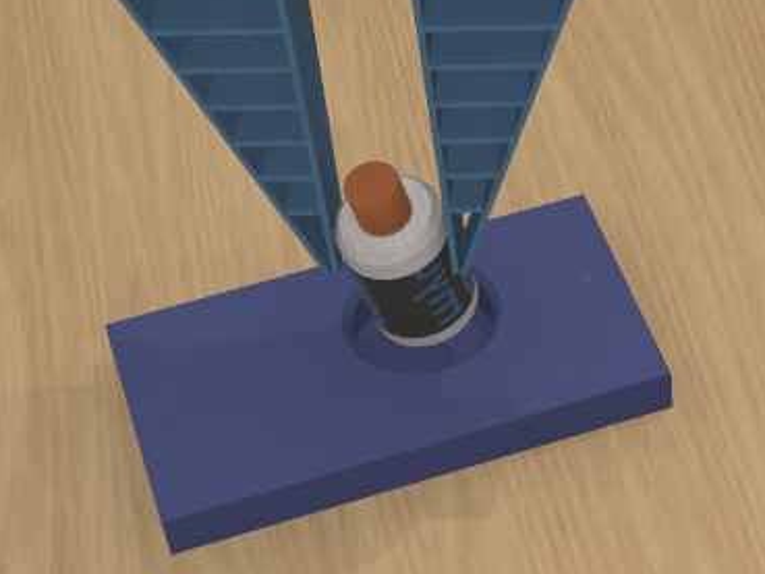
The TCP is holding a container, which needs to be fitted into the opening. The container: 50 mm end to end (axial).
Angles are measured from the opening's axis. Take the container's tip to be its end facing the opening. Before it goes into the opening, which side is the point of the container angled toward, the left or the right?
It's angled toward the right.
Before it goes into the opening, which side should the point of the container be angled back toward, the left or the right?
It should be angled back toward the left.
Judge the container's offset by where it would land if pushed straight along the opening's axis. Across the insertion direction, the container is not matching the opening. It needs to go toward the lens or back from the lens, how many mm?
Back from the lens, 1.8 mm.
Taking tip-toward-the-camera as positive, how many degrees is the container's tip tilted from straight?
-7 degrees
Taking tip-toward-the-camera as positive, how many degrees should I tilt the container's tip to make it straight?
7 degrees
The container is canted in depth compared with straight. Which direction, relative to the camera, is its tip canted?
Away from the camera
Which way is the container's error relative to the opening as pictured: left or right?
Right
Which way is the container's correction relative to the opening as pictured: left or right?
Left
